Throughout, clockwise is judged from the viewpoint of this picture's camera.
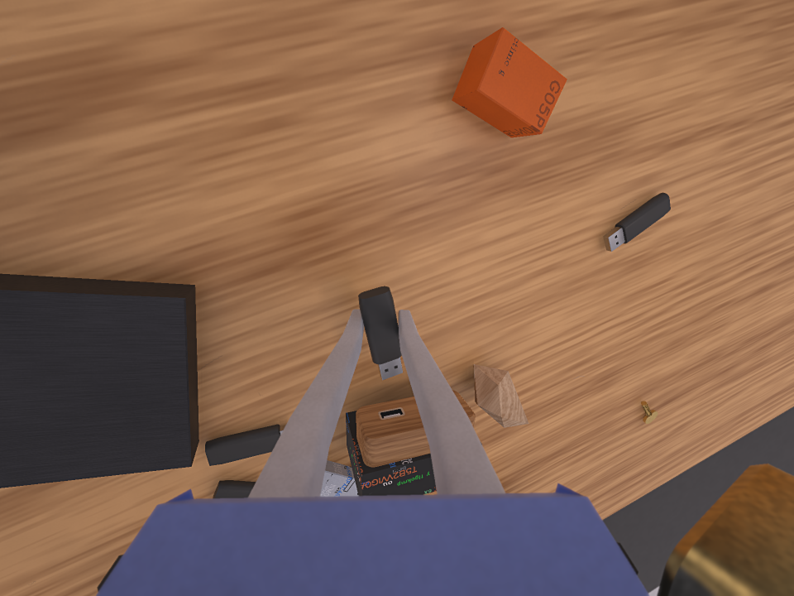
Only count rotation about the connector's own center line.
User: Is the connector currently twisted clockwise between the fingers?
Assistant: No

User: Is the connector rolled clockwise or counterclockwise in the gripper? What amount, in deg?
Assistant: Counterclockwise, 17.5°
